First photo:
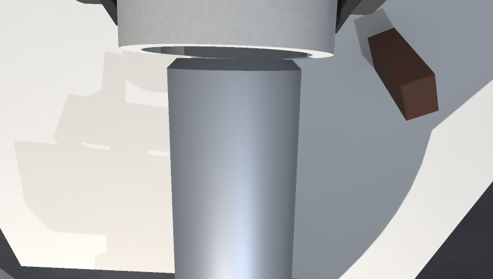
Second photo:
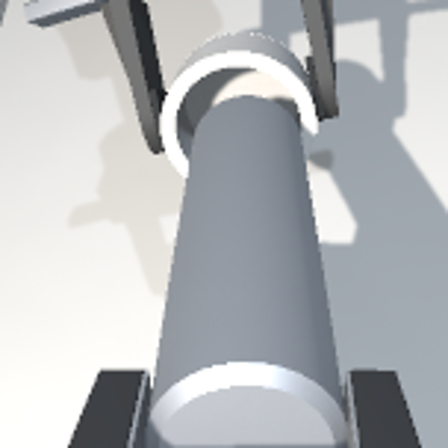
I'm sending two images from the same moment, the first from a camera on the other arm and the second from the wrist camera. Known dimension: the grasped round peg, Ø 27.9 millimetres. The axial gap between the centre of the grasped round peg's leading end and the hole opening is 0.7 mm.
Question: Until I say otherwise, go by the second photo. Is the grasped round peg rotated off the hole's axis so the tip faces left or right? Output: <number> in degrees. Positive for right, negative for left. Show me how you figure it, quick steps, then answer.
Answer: Tip at [247, 143]
50 mm back along its center line: [247, 231]
If it were straight, that would be at [240, 222]
The difference has a component of 7.4 px right
At about 4.97 px/mm, that's 7.4 / 4.97 = 1.5 mm
Its back end leans asin(1.5 / 50) = 2° that way, so its tip points left
Final answer: -2
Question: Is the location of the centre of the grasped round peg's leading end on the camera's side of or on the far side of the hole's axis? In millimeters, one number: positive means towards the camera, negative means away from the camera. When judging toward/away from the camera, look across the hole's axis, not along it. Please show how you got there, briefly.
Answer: The second photo: tip at [247, 143], hole at [238, 127]
The first photo: tip at [234, 58], hole at [228, 53]
Let g be the gap along the axis, d the offset away from the second photo's camera, and s the offset to the right in the second photo
s ≈ 2.8 mm
In the second photo it looks 4.0 mm out along the axis: 0.3 g + 0.95 d - 0.02 s = 4.0
In the first photo it looks 1.0 mm out along the axis: 1.0 g + 0.06 d + 0.02 s = 1.0
Solving: g = 0.7 mm, d = 4.0 mm
Final answer: -4.0
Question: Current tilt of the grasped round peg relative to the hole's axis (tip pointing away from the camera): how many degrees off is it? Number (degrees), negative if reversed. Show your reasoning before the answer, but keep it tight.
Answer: If it were straight, the grasped round peg would be seen about 19° from end-on
It's seen about 21° from end-on
Its back end leans 21 - 19 = 2° away from the camera, so its tip points towards the camera
Final answer: -2
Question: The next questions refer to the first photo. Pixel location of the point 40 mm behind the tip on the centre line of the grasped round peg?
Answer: [234, 232]
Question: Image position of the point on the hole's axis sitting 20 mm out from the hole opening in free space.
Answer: [226, 153]
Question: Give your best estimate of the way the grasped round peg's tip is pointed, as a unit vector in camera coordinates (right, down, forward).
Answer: [0.01, -0.97, -0.22]
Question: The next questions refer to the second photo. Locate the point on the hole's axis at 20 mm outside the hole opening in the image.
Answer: [235, 152]
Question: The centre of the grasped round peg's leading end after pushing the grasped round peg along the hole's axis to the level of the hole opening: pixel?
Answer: [247, 142]
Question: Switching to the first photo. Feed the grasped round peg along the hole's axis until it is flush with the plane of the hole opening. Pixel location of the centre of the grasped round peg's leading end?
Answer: [234, 55]
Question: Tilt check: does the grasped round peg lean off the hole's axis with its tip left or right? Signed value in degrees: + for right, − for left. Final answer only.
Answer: -1
